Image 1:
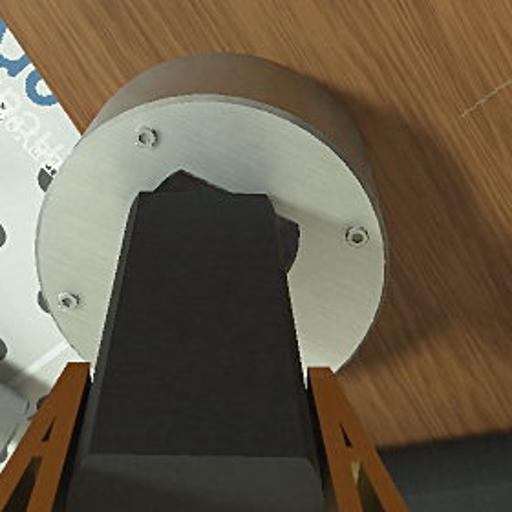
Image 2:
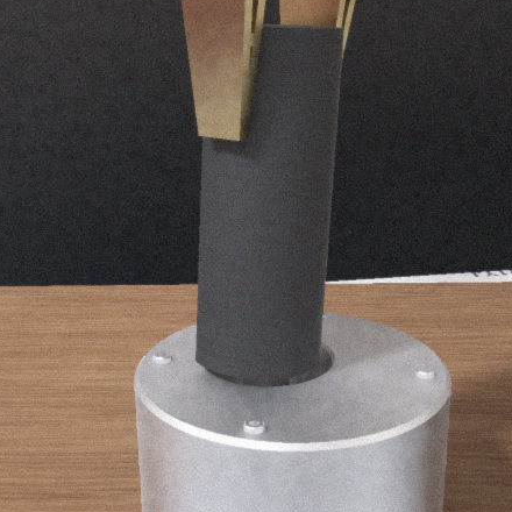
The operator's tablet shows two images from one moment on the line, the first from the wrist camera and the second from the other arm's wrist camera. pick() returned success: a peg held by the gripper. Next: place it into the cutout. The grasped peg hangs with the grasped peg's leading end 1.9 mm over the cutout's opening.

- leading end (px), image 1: (202, 232)
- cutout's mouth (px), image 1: (219, 235)
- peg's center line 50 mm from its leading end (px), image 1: (199, 336)
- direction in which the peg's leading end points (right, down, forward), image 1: [-0.01, -0.35, 0.94]
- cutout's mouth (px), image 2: (267, 356)
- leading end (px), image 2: (255, 355)
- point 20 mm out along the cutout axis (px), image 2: (267, 298)
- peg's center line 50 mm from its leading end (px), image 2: (263, 199)
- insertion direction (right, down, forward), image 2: [0.03, 0.94, 0.35]
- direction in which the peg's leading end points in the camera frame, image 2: [-0.03, 0.96, 0.29]
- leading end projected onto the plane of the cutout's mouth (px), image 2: (255, 360)
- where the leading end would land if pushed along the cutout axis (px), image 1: (202, 229)
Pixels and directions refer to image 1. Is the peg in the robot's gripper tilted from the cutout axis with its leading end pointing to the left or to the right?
left
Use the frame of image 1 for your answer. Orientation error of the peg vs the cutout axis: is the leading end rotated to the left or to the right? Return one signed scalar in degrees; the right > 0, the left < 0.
-5
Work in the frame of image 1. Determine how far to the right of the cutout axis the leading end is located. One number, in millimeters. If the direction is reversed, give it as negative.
-4.7
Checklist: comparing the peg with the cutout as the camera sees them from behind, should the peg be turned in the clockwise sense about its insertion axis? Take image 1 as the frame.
Yes
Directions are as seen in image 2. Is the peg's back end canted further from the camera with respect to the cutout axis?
yes
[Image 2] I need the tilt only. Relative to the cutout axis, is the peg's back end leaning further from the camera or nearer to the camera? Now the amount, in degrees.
further, 4°
